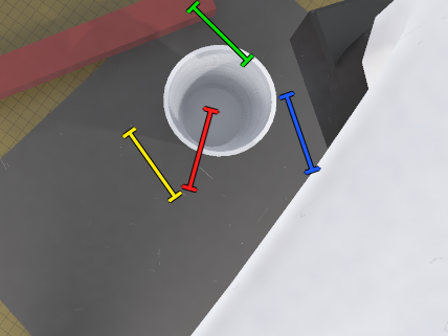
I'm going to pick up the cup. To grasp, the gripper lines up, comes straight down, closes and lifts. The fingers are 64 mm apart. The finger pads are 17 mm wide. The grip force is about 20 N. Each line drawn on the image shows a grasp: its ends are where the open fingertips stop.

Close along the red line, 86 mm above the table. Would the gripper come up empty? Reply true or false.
false
